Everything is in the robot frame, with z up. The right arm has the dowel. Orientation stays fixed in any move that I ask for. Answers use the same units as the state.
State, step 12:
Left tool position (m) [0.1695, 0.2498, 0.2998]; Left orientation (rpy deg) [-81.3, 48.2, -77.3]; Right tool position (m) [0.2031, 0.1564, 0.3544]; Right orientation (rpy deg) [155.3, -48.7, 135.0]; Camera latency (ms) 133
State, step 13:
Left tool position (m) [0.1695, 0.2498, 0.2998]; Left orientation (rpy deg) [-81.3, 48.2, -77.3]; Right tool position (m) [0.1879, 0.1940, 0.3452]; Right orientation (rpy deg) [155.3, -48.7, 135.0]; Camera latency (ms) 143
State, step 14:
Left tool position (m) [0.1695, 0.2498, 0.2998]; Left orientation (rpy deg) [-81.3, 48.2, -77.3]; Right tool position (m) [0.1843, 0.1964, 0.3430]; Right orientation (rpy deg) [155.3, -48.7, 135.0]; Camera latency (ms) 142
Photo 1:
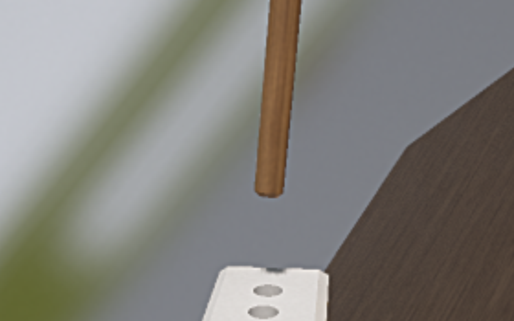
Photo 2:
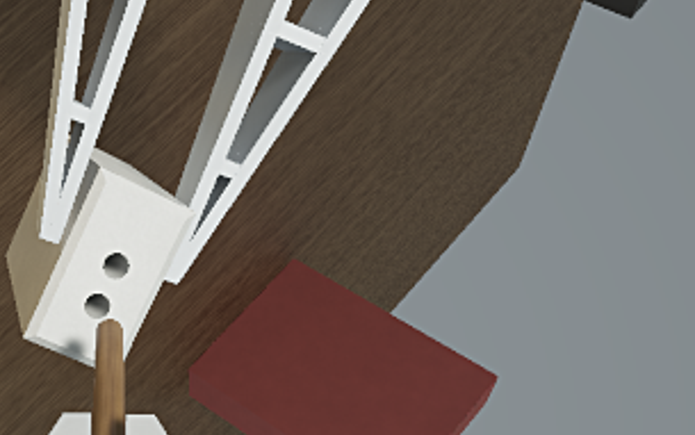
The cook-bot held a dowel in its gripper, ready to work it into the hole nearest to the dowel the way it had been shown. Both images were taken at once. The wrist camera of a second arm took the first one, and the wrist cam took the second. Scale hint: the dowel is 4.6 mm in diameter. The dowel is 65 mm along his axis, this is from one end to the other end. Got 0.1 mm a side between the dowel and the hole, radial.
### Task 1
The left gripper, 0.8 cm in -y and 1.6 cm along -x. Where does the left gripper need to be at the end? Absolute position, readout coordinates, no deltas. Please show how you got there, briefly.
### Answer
Now at [0.1695, 0.2498, 0.2998]
Move by [-0.0160, -0.0080, 0.0000]
x: 0.1695 - 0.0160 = 0.1535
y: 0.2498 - 0.0080 = 0.2418
z: 0.2998 + 0.0000 = 0.2998
Answer: [0.1535, 0.2418, 0.2998]

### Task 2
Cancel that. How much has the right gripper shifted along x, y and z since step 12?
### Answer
[-0.0188, 0.0400, -0.0114]
